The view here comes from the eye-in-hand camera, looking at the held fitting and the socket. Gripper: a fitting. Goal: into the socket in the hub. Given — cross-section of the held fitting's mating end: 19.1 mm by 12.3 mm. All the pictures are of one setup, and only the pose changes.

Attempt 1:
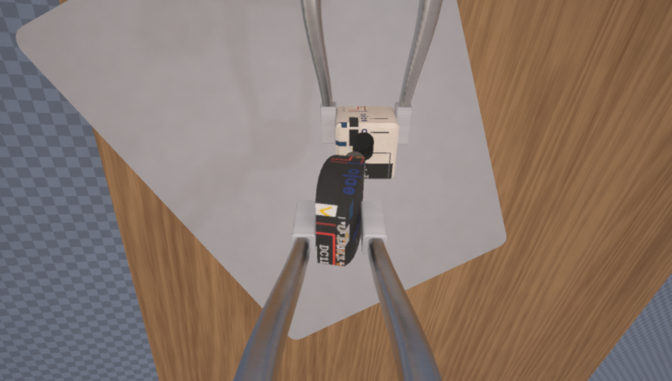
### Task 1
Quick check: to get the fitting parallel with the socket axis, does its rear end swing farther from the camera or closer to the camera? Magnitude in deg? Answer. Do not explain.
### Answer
2° farther
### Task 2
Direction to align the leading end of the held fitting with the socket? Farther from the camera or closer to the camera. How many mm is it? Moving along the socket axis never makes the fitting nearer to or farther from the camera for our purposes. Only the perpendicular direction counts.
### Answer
4.4 mm closer
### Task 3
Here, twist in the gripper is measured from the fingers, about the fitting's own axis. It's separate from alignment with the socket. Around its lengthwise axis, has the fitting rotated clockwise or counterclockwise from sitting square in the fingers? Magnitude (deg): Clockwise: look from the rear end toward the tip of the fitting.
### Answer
0°
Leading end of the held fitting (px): (354, 165)
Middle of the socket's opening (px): (363, 146)

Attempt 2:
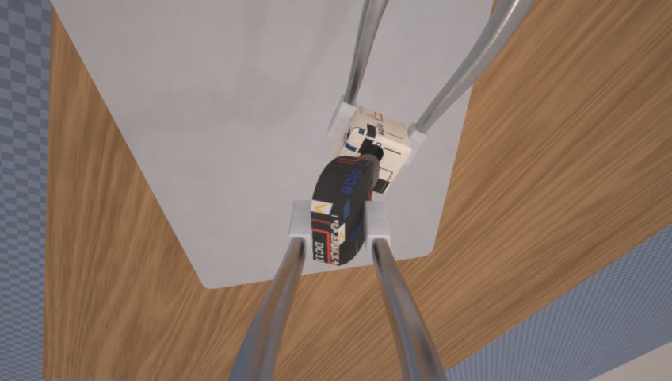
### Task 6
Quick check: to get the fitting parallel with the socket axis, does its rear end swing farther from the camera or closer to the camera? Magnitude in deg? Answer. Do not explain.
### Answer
10° farther
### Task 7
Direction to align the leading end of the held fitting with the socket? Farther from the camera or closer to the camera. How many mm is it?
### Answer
1.8 mm closer
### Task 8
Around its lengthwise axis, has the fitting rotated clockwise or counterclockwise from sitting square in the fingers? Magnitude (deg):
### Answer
1° counterclockwise
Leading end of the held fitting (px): (369, 168)
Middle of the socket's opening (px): (370, 158)

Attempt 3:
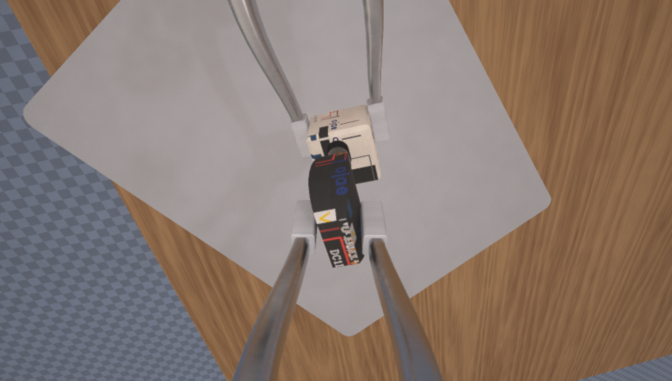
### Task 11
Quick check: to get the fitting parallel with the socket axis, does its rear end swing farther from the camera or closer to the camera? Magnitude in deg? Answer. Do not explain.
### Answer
0°
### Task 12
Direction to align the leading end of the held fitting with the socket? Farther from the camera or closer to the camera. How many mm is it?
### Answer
2.2 mm closer
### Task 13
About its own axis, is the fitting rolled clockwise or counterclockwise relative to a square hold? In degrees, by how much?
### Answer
14° counterclockwise
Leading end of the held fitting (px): (339, 160)
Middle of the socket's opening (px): (339, 155)

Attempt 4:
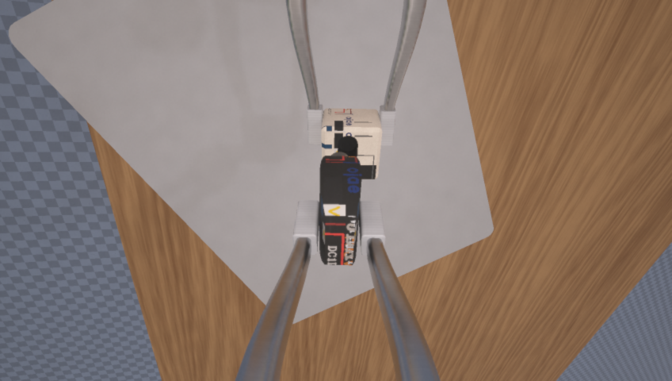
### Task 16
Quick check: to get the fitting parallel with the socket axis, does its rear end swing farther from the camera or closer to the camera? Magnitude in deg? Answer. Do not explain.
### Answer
4° farther
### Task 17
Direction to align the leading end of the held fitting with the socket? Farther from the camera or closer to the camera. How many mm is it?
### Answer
0.7 mm farther
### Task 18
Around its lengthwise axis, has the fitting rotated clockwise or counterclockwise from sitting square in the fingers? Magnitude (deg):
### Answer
1° clockwise
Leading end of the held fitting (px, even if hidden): (339, 165)
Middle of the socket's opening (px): (347, 149)

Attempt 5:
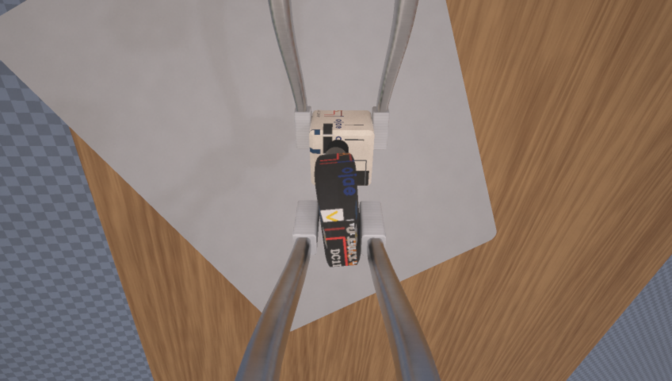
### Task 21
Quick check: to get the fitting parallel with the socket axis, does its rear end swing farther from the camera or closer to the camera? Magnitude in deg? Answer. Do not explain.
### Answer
0°
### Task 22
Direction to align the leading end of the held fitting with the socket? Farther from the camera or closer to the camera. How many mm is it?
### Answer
1.5 mm closer
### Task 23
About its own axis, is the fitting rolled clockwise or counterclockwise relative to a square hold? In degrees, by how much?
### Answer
5° counterclockwise
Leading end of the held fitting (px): (336, 160)
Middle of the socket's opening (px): (337, 154)
